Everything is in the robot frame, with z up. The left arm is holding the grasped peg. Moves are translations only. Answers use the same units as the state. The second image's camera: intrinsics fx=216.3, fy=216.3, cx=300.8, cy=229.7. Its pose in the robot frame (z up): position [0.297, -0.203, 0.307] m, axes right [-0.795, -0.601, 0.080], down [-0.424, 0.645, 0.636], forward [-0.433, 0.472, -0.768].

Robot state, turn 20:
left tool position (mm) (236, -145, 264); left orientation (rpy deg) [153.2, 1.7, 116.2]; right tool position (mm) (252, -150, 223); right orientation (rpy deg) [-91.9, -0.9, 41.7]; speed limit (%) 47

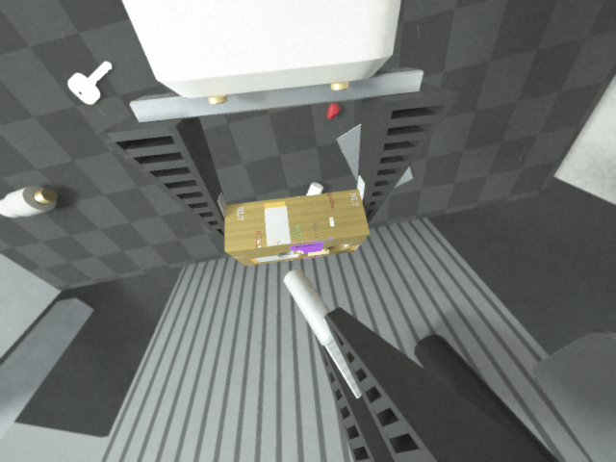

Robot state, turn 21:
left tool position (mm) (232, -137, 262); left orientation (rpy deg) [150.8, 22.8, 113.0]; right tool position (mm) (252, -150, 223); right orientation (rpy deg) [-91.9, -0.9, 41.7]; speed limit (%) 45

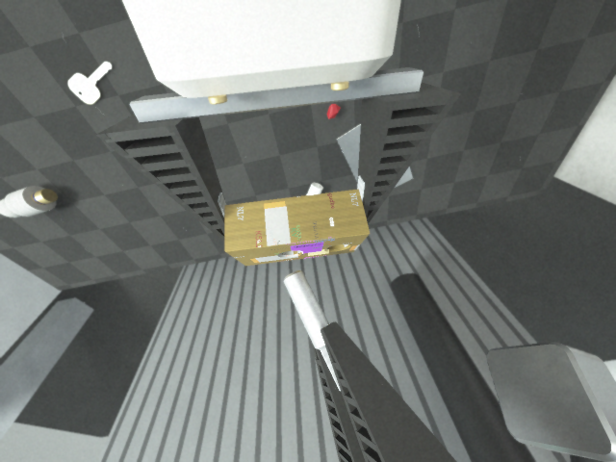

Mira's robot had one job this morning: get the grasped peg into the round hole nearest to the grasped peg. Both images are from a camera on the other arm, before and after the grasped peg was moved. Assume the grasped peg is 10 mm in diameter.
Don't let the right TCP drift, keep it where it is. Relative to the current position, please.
(0, 0, 0)
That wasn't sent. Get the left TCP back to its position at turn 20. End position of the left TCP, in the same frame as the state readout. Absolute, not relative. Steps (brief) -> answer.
Now at (232, -137, 262)
Move by (4, -8, 2)
x: 232 + 4 = 236
y: -137 - 8 = -145
z: 262 + 2 = 264
Final answer: (236, -145, 264)
